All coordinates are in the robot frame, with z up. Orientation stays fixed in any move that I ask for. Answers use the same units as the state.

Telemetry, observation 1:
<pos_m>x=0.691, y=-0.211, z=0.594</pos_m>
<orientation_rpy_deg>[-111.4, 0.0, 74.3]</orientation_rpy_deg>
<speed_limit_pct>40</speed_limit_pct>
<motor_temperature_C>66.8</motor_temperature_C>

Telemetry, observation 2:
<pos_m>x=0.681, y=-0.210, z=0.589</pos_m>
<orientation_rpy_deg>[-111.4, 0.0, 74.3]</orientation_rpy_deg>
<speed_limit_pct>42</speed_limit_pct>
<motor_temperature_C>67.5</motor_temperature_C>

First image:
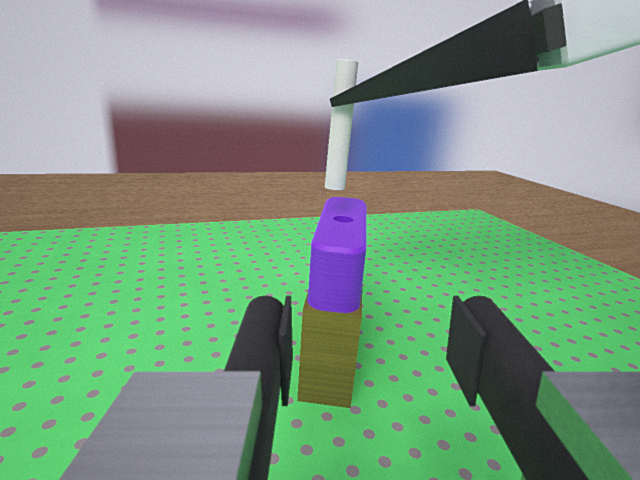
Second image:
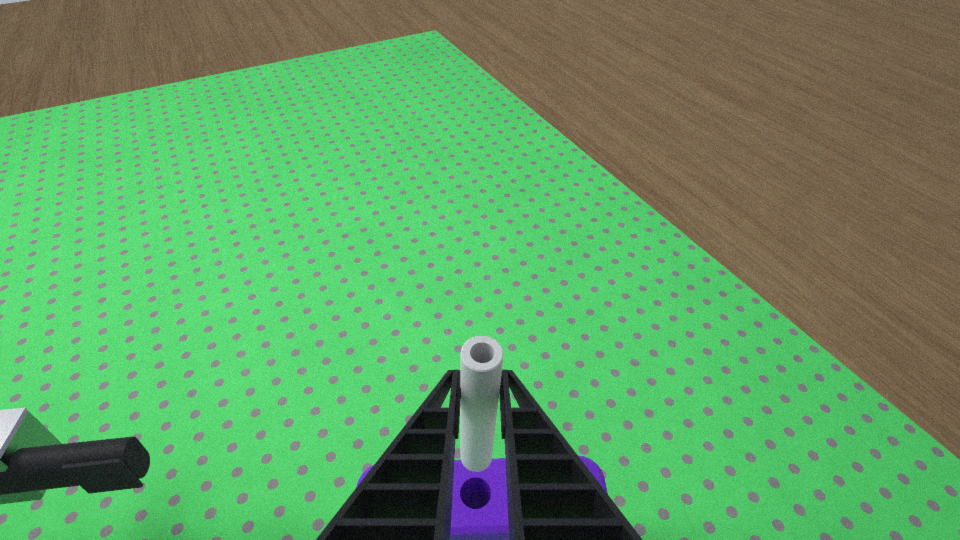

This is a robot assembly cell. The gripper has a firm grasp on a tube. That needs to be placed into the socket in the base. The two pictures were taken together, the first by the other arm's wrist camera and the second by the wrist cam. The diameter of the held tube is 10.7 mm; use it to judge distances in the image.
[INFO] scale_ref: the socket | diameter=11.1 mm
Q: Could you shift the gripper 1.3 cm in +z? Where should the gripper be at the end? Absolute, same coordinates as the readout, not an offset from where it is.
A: x=0.681, y=-0.210, z=0.602
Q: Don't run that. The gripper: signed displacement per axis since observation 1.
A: x=-0.010, y=0.001, z=-0.005
